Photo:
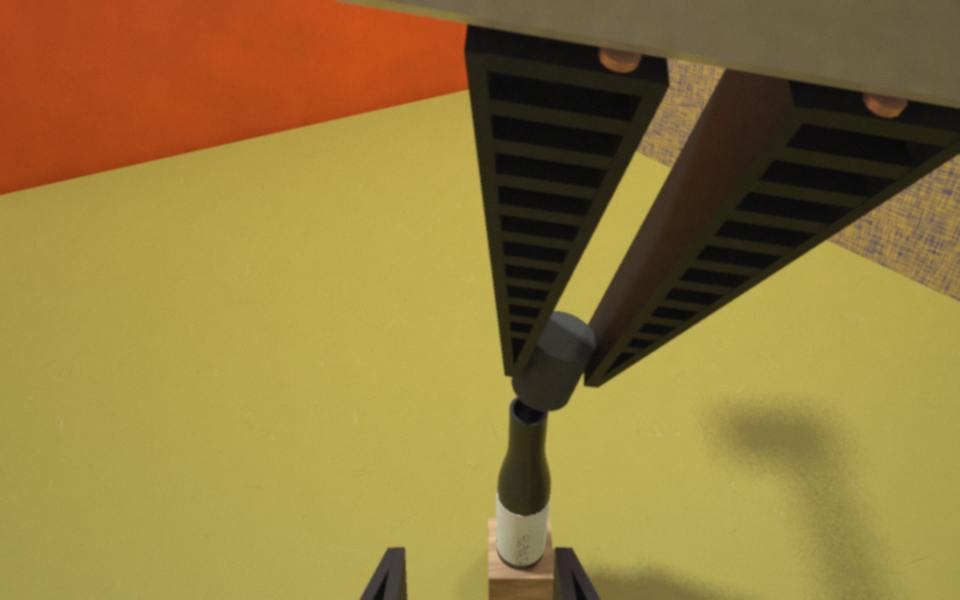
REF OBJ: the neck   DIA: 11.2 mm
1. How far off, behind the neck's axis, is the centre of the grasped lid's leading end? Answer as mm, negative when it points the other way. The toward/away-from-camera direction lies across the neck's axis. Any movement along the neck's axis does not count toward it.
-0.4
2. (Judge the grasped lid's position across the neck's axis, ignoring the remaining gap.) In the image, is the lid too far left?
No
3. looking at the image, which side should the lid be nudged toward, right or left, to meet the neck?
left
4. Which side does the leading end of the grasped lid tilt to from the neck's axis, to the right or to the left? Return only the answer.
Left
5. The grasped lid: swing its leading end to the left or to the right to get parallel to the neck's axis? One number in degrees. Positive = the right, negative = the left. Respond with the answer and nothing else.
13
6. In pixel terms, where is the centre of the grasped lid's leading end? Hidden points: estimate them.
[541, 386]
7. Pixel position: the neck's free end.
[528, 408]
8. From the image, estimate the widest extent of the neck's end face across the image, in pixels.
40 px
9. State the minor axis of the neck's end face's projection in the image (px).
32 px
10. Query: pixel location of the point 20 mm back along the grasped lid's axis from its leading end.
[562, 338]
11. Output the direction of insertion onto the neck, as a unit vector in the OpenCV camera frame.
[0.01, 0.72, 0.69]
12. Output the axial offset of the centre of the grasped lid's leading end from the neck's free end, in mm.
10.7 mm
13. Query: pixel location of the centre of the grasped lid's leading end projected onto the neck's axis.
[530, 384]
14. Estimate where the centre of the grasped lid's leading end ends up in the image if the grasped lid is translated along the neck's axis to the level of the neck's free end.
[539, 410]
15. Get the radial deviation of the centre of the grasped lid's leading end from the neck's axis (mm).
2.9 mm
